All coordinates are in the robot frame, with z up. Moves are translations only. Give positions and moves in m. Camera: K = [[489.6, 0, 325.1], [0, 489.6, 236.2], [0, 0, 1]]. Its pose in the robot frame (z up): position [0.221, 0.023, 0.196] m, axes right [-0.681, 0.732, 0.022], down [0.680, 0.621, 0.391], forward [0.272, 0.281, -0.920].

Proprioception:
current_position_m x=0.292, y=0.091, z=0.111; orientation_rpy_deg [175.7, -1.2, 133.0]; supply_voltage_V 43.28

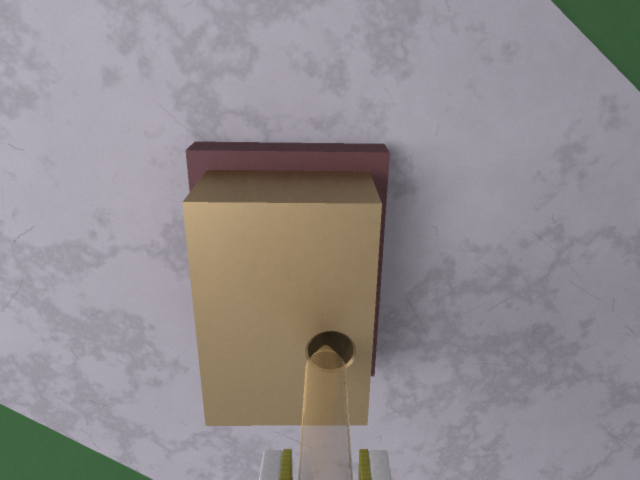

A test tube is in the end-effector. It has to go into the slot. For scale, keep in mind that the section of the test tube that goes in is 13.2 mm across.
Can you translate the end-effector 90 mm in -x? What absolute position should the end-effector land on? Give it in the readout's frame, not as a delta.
x=0.202, y=0.091, z=0.111

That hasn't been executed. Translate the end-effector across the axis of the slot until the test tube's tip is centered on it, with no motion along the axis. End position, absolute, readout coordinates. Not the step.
x=0.292, y=0.093, z=0.111
